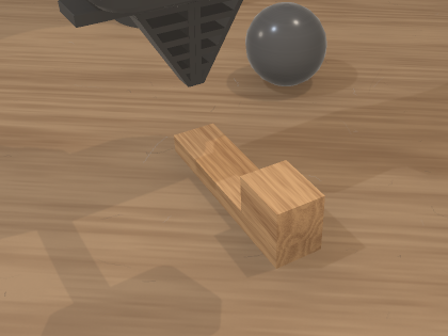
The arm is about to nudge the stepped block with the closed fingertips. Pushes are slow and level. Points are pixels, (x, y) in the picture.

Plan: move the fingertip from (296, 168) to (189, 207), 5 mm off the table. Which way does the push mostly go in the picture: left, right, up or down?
left

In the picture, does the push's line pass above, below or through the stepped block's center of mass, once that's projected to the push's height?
Above it

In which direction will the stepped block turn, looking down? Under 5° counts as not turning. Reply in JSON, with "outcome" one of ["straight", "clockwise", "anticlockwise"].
{"outcome": "anticlockwise"}
